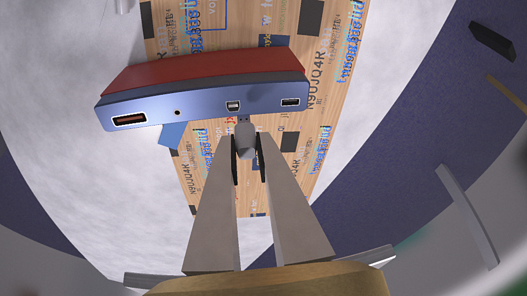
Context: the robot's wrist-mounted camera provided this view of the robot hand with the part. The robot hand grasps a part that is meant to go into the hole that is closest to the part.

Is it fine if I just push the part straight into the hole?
Not yet. Move the part 7 mm left and 2 mm to the near side. Then push it straight in.
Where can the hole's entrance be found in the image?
(233, 106)
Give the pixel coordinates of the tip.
(243, 118)
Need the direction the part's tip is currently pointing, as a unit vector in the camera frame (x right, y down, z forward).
[-0.12, -0.68, 0.72]
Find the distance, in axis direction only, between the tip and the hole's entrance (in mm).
12
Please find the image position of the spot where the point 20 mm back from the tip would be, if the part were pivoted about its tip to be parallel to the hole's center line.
(245, 138)
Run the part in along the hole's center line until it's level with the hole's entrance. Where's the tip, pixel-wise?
(242, 108)
